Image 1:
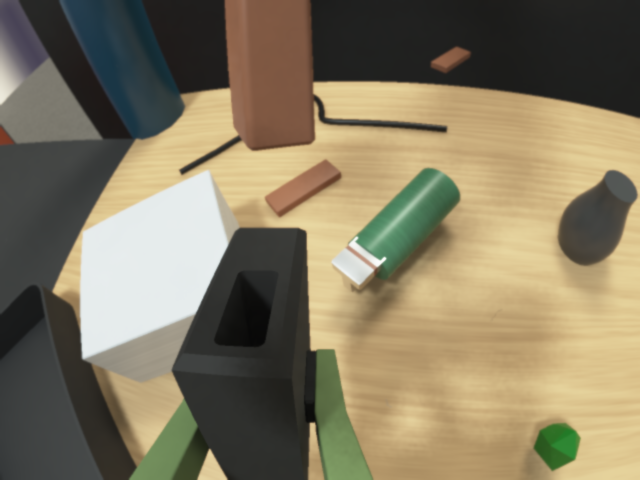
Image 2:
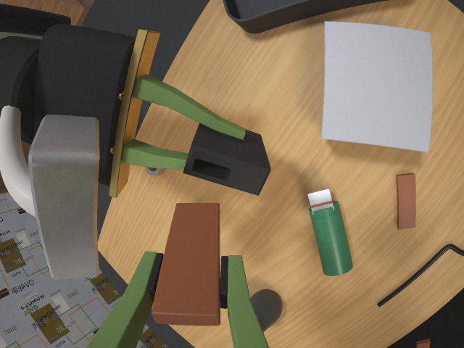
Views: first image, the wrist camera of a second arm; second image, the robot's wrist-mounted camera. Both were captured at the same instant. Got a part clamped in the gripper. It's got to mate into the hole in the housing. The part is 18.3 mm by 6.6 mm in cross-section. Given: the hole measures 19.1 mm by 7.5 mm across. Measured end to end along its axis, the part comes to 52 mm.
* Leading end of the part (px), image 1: [267, 134]
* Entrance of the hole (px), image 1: [249, 303]
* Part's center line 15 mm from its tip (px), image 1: [259, 8]
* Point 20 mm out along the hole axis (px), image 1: [233, 182]
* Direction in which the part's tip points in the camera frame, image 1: [0.03, 0.89, 0.45]
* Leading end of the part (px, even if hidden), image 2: [198, 208]
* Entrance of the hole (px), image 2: [211, 169]
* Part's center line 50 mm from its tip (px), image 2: [186, 314]
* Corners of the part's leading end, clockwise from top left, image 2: [177, 203], [218, 203], [218, 214], [178, 214]
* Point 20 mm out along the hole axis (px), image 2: [208, 191]
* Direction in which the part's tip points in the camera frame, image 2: [-0.05, -0.47, 0.88]
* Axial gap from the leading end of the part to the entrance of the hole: 27 mm
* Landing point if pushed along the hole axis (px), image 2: [204, 177]
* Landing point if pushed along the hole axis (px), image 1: [280, 313]
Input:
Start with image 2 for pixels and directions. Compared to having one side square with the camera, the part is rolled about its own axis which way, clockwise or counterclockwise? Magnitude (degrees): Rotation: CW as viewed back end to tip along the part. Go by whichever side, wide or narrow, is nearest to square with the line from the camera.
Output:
Counterclockwise, 10 degrees
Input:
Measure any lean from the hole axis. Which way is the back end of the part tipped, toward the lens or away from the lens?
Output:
Toward the lens
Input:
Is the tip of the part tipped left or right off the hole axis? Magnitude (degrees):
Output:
Left, 2 degrees
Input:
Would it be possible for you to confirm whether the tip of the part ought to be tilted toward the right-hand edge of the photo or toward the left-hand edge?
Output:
It ought to be tilted toward the right-hand edge.
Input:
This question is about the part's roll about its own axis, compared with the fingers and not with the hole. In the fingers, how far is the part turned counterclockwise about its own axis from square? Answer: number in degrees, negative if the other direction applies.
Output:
0
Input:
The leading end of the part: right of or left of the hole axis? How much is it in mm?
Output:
Left, 3 mm
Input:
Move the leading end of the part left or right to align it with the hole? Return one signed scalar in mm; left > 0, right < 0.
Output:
-3
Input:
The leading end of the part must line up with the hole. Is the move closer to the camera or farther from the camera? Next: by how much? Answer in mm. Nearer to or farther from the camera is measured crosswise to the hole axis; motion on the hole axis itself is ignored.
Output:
Closer, 5 mm
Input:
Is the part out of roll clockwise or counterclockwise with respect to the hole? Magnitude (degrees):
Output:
Counterclockwise, 19 degrees
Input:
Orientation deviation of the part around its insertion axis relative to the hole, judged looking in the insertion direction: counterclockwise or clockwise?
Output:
counterclockwise
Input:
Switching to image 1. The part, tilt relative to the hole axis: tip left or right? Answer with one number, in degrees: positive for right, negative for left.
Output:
1
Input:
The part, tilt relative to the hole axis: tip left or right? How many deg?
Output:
Right, 1 degree
